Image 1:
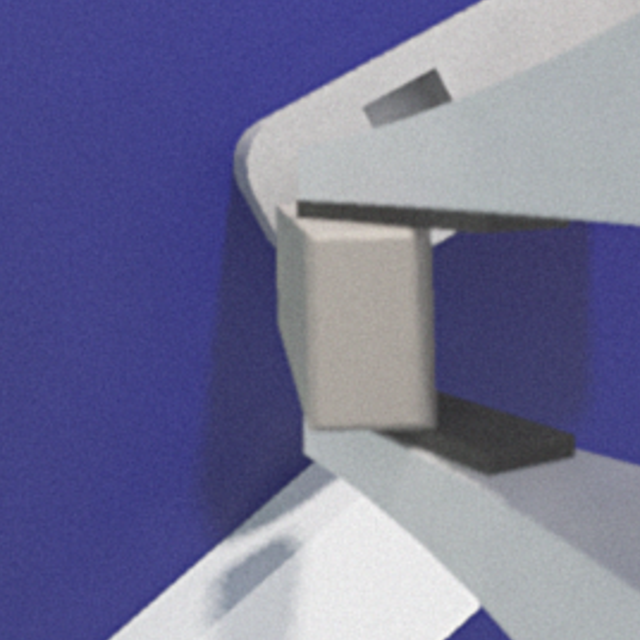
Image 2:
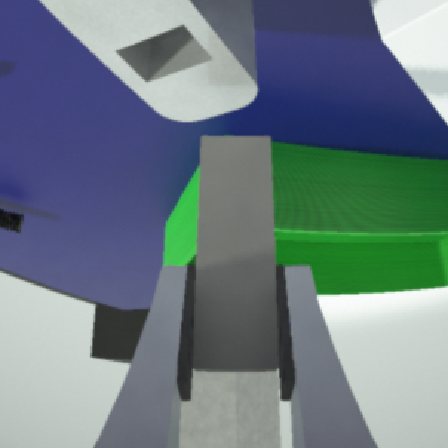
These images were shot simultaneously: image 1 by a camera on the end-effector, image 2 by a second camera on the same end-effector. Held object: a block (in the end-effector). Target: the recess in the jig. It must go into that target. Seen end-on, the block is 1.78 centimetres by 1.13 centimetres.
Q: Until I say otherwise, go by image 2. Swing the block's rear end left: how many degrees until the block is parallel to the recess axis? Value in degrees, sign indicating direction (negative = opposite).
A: 0
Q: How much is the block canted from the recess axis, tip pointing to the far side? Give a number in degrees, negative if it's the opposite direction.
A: -3
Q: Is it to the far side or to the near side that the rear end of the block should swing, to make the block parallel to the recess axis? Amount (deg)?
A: Near side, 3°
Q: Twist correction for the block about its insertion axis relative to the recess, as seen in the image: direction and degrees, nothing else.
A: counterclockwise 27°
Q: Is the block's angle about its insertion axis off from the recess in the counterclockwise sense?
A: No.
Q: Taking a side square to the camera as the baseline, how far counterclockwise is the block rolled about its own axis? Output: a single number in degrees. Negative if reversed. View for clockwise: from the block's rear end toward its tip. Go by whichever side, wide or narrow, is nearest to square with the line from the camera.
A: 0
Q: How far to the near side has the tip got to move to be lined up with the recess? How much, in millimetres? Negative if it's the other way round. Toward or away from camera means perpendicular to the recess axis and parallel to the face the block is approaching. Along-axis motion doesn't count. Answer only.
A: 19.8
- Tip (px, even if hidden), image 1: [314, 262]
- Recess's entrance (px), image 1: [427, 141]
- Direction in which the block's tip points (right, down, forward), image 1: [-0.03, 0.02, 1.00]
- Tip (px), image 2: [235, 144]
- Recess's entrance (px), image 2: [163, 55]
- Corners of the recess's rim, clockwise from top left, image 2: [114, 51], [183, 24], [213, 59], [146, 82]
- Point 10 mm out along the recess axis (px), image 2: [160, 87]
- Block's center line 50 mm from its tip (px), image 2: [235, 334]
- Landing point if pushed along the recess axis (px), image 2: [235, 104]
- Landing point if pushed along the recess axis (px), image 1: [302, 253]
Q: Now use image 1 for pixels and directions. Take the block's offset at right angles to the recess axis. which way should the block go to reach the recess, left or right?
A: right
